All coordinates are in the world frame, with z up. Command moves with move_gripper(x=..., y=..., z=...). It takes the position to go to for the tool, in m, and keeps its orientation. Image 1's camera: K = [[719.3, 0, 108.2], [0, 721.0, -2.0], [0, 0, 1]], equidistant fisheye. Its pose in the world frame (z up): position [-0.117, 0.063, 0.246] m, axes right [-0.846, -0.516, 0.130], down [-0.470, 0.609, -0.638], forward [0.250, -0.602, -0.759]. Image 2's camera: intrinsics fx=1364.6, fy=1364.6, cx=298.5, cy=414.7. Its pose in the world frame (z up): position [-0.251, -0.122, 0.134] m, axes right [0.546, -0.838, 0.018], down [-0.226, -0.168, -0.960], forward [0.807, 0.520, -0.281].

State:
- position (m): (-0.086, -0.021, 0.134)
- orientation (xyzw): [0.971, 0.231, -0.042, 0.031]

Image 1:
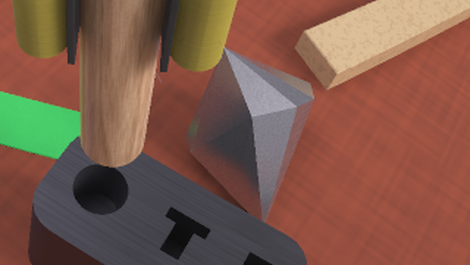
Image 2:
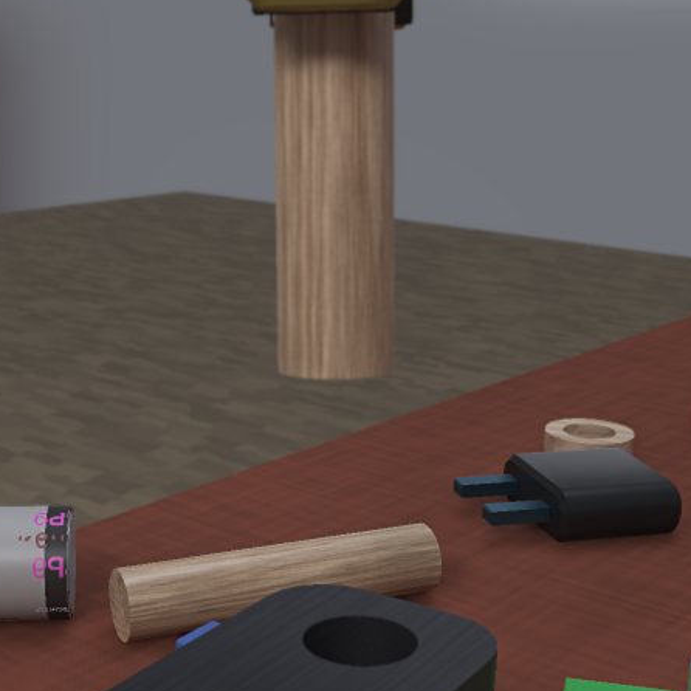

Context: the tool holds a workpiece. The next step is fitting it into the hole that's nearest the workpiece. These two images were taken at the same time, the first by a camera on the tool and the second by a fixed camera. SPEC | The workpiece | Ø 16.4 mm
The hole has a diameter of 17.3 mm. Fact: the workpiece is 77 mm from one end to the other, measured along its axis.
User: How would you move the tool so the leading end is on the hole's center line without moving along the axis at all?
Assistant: move_gripper(x=-0.085, y=-0.026, z=0.134)
